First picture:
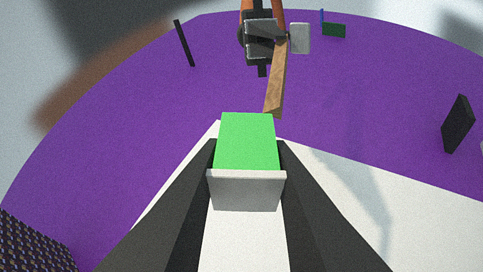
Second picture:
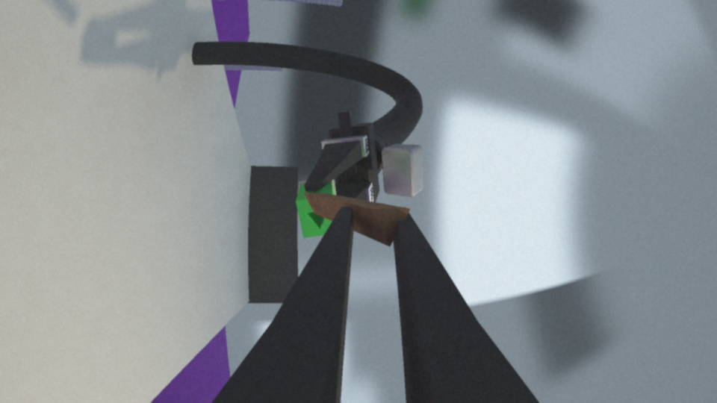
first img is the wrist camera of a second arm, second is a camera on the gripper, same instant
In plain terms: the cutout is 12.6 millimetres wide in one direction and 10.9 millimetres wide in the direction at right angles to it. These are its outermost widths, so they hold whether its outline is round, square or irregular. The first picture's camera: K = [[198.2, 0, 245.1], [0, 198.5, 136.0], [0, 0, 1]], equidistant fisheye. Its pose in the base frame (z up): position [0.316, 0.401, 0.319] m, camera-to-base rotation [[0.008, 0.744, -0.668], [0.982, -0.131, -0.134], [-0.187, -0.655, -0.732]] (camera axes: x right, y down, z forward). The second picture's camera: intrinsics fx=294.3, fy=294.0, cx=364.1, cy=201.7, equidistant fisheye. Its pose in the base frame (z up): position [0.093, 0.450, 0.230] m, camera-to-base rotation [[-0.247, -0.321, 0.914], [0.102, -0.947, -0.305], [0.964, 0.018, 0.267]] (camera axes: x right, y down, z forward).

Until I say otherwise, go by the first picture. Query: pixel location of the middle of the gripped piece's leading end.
[274, 113]
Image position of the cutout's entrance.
[246, 130]
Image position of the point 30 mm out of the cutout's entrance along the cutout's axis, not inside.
[247, 99]
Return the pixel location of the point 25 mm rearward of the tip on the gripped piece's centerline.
[278, 82]
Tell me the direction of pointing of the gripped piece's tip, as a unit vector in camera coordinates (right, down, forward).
[-0.20, 0.85, -0.49]
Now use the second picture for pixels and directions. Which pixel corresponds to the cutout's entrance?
[317, 217]
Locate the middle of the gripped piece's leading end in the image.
[314, 199]
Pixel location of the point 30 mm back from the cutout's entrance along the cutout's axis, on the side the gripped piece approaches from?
[316, 240]
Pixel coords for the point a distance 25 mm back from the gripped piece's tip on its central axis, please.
[329, 204]
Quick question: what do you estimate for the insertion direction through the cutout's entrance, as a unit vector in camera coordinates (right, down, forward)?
[-0.13, -0.32, 0.94]
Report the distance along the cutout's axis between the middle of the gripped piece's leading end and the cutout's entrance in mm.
13.9 mm
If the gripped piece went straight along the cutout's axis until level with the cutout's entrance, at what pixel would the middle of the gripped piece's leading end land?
[315, 191]
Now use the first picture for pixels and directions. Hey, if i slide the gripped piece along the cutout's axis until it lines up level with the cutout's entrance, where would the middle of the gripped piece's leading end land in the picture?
[277, 129]
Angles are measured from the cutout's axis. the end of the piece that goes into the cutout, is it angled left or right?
left
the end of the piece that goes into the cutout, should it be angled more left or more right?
right
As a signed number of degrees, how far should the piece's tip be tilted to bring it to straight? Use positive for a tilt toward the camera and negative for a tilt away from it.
+17°
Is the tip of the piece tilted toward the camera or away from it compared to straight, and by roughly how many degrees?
Away from the camera, 17°
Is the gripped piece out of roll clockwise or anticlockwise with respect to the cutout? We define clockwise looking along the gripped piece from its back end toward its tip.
clockwise
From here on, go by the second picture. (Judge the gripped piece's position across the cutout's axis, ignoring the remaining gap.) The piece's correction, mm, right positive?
2.5 mm
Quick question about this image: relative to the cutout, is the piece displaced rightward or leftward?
It's displaced leftward.
